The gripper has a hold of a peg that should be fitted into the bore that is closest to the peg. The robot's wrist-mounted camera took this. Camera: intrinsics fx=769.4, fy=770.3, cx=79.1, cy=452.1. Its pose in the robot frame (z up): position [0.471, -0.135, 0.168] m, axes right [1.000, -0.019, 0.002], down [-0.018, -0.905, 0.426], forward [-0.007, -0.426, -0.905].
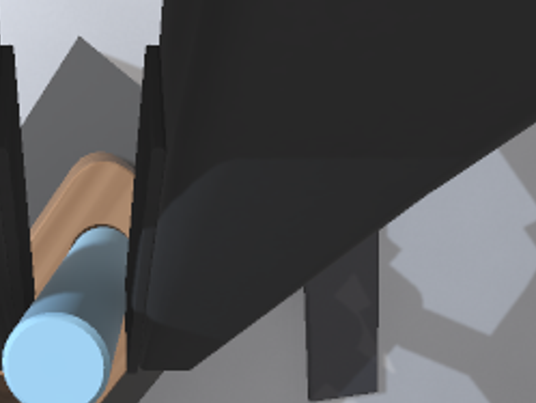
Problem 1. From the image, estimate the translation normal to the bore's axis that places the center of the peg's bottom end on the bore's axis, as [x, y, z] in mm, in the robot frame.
[0.0, -1.9, 0.0]

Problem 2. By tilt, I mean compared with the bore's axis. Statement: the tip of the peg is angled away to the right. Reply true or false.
true

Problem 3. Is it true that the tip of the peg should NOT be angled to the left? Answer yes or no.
no

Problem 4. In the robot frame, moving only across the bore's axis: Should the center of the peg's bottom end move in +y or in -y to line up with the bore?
-y

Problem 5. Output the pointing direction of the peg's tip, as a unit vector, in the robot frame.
[0.12, -0.01, -0.99]

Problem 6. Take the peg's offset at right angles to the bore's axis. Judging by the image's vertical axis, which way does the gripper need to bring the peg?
Down

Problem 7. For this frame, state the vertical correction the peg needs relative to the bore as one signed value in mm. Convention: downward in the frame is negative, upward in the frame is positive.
-1.9 mm

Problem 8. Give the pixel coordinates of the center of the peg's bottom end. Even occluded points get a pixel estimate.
(103, 260)

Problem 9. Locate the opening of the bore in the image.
(101, 257)

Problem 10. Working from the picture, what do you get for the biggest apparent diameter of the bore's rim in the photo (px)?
65

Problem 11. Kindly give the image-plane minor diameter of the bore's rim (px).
64

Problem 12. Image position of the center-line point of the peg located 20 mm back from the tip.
(89, 292)

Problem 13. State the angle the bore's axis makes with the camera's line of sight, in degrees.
11

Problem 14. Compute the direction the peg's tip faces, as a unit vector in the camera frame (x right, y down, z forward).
[0.11, -0.41, 0.90]

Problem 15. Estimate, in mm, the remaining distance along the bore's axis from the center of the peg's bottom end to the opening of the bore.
Hard to tell when looking along the axis: roughly 8 to 22 mm. A side view would help.

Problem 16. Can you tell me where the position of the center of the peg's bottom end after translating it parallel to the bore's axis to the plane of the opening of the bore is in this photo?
(101, 244)

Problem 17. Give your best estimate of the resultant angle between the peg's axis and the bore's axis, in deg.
7
